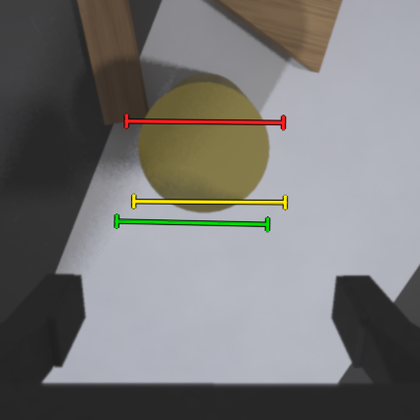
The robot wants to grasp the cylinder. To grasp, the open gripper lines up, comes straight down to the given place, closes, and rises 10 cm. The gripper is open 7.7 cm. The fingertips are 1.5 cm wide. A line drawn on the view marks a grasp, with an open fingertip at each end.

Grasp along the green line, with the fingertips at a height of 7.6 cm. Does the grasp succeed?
No
